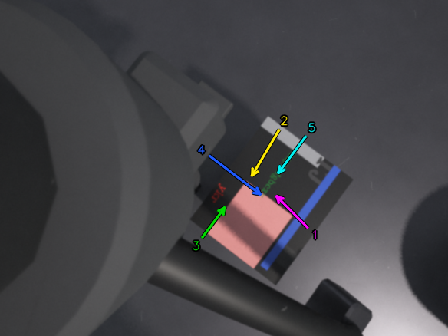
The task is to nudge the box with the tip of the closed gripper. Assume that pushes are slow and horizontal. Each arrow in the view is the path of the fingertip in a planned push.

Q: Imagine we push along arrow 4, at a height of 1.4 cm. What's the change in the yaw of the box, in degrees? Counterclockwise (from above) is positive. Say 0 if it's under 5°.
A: 0
